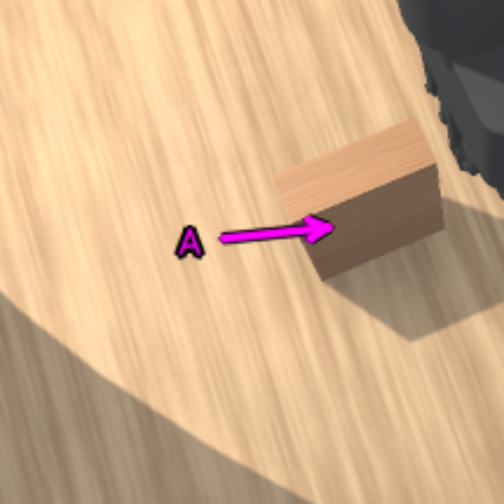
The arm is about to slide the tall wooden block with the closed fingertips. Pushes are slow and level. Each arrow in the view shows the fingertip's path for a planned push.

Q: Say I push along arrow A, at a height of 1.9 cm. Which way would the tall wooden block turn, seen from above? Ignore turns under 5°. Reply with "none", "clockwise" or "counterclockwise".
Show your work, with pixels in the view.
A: The push goes from (223, 238) to (327, 227).
In the view, it goes mostly right.
The center of mass is at (365, 204). Projected to the push's height, it's at (370, 222).
The push's line passes through the center of mass.
Pushing right, through the center of mass, slides it with almost no turn.
Answer: none
